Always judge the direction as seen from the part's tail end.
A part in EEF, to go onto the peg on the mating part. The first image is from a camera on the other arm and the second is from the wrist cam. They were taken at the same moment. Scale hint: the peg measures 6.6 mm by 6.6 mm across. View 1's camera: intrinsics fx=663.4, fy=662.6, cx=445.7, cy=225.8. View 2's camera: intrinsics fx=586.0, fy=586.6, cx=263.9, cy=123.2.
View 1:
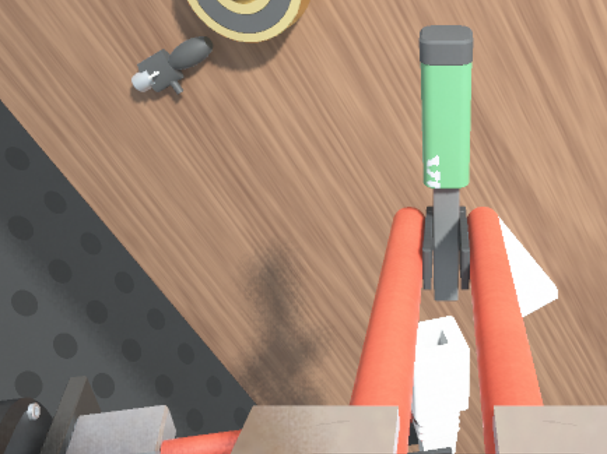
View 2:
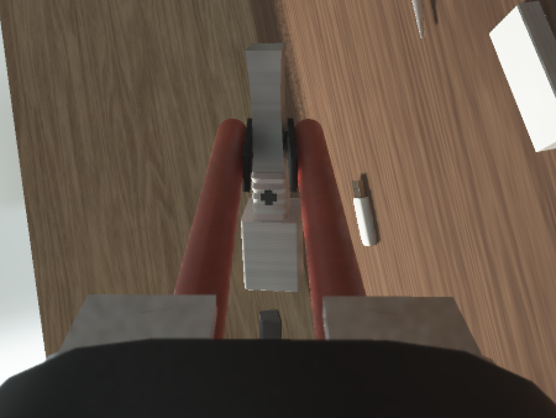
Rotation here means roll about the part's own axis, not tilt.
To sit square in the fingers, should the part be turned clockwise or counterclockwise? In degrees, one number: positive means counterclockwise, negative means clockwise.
7
